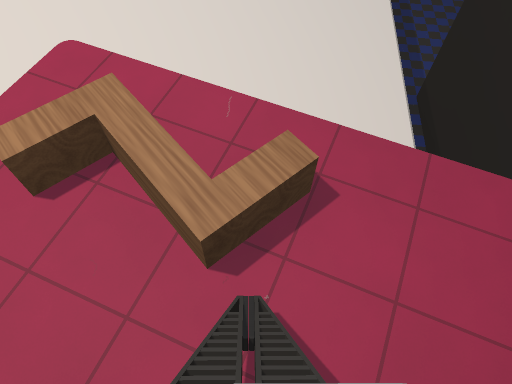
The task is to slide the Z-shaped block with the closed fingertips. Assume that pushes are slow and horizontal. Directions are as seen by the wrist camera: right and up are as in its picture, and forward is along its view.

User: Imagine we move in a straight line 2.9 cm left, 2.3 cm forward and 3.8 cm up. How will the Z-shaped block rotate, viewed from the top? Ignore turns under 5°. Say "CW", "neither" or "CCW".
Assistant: neither

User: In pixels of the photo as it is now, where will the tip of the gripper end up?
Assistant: [192, 213]

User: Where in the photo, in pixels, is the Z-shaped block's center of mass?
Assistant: [156, 164]

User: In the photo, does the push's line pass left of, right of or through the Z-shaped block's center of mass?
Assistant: Through it
